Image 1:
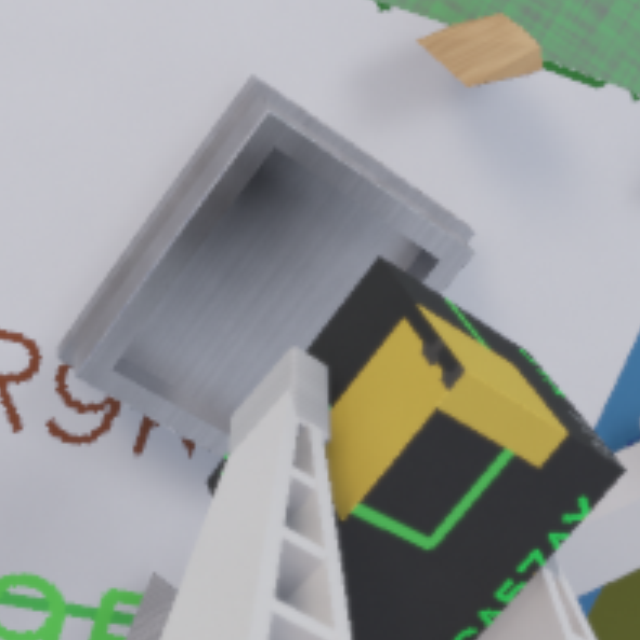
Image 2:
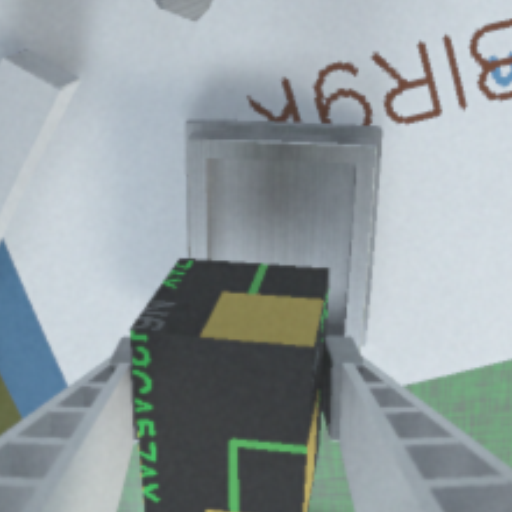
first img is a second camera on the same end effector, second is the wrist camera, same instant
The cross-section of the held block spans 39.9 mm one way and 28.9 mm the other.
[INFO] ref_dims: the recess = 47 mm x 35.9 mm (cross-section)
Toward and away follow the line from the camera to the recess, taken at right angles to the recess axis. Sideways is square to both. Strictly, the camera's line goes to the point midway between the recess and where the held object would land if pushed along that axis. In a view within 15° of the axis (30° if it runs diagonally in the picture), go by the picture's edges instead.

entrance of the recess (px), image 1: (276, 313)
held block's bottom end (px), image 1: (369, 414)
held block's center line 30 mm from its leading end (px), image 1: (442, 540)
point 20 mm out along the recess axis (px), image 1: (298, 363)
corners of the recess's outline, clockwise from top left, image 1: (274, 146), (440, 260), (278, 463), (111, 369)
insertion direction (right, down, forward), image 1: [-0.18, -0.51, 0.84]
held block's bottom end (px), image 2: (253, 355)
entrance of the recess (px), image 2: (278, 252)
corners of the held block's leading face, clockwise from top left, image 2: (179, 257), (330, 268), (319, 443), (186, 430)
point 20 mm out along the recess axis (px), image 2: (274, 284)
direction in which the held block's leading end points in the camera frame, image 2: [0.18, -0.39, 0.90]
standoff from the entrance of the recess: 43.2 mm
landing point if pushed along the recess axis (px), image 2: (266, 272)
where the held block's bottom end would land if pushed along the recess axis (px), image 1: (309, 297)
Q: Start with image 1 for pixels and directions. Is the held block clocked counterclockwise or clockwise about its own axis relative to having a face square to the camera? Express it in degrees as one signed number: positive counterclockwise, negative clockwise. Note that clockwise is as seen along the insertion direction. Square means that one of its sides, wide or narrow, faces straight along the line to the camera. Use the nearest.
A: +26
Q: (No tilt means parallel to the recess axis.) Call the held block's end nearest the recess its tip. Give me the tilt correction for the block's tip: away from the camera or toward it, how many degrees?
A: Away from the camera, 5°
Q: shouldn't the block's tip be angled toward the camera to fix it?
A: no
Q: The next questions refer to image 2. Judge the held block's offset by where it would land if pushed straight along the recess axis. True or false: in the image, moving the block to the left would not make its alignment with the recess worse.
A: False
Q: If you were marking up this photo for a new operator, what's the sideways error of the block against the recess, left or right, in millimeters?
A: Left, 2.4 mm
